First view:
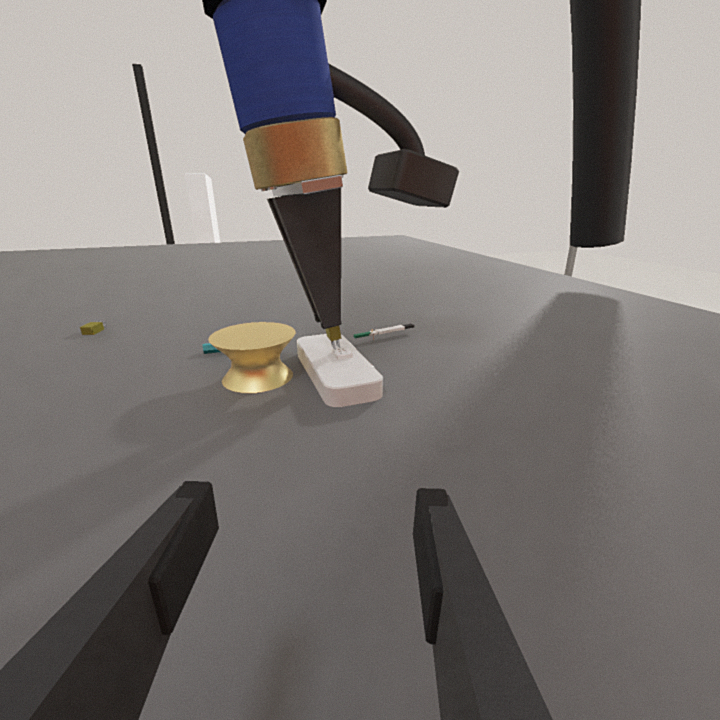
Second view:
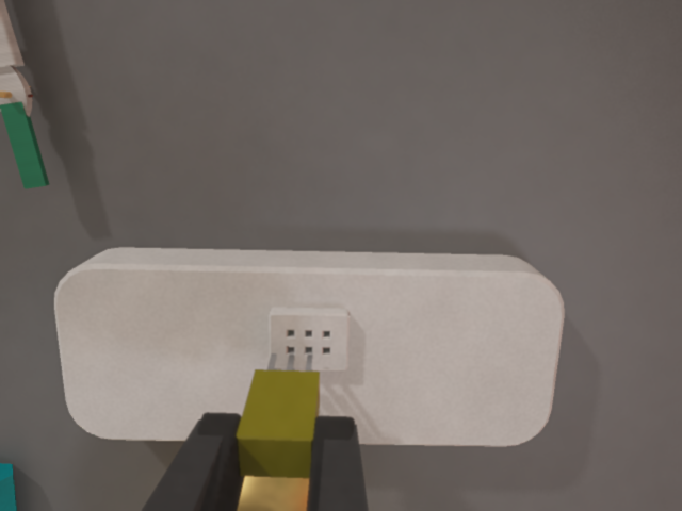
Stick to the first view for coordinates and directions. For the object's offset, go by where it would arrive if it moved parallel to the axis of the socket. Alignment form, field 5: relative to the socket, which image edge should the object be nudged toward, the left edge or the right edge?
Right edge
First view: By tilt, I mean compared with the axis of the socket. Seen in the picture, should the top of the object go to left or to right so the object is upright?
right
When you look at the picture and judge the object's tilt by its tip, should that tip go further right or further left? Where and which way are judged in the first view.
The tip should go further left.
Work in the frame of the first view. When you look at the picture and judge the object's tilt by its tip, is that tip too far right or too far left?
The tip is too far right.
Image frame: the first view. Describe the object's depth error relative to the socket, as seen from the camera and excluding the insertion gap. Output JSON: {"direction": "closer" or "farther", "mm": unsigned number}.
{"direction": "farther", "mm": 1.9}
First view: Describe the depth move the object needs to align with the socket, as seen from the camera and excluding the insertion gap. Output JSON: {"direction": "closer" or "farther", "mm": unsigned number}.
{"direction": "closer", "mm": 1.9}
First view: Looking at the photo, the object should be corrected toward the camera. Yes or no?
Yes
